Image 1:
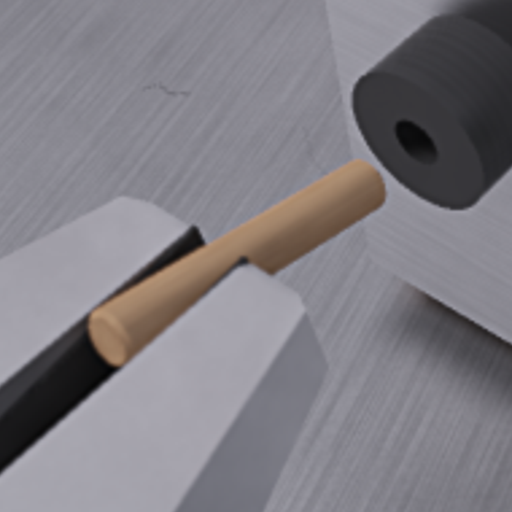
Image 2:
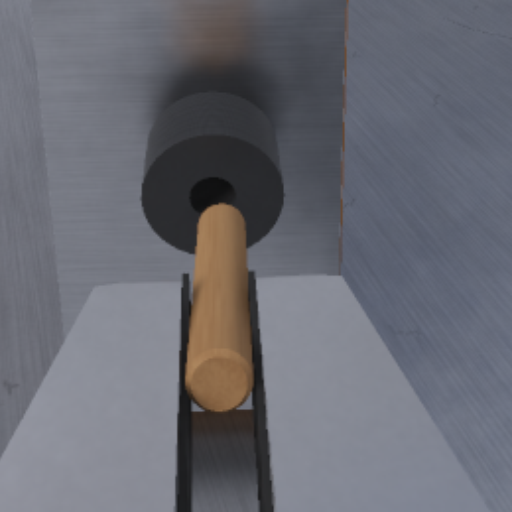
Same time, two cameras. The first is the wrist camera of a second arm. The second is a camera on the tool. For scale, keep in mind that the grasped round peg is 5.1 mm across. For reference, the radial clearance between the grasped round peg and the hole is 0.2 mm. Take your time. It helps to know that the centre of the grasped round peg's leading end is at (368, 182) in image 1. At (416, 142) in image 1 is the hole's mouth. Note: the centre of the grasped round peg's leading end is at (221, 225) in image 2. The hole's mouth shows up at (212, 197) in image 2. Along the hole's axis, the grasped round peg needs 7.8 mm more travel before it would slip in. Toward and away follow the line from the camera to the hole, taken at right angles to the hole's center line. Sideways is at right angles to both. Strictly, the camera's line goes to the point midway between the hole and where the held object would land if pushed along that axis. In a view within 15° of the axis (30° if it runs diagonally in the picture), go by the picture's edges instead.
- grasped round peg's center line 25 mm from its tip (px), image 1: (157, 310)
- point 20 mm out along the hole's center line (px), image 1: (273, 274)
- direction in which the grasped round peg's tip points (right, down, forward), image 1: [0.60, -0.38, 0.71]
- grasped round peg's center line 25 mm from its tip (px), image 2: (219, 348)
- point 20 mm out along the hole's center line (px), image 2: (214, 320)
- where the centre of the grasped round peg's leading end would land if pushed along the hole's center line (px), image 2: (220, 183)
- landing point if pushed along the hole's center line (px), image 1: (422, 133)

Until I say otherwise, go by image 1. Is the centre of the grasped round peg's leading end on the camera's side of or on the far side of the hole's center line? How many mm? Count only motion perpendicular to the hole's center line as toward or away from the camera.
camera's side, 2.1 mm

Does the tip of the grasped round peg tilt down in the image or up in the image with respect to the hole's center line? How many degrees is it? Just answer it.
down, 9°

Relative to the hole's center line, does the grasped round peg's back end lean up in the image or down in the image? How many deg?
up, 9°

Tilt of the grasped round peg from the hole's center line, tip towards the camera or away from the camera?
away

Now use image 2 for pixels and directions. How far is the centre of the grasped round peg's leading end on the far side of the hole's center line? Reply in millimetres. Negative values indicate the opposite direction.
-1.8

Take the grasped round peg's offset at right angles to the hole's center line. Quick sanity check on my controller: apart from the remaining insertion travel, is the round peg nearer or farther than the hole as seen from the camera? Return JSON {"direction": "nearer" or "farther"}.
{"direction": "nearer"}
